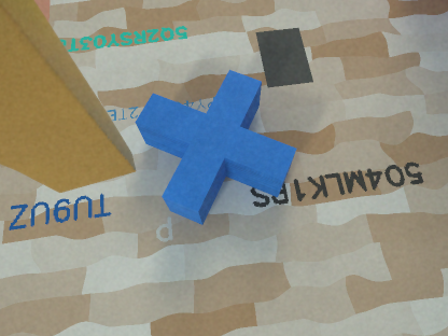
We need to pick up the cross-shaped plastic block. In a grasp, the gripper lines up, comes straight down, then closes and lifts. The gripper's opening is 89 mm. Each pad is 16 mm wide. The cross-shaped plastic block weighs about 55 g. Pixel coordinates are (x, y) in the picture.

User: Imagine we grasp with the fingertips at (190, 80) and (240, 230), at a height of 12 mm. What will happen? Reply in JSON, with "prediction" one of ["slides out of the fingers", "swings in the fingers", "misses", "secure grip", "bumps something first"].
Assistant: {"prediction": "secure grip"}
